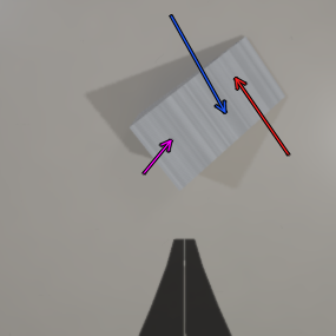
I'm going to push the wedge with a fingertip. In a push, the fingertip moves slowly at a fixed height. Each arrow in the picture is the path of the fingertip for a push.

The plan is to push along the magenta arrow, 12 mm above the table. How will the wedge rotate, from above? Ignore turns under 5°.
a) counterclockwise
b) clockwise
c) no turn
c
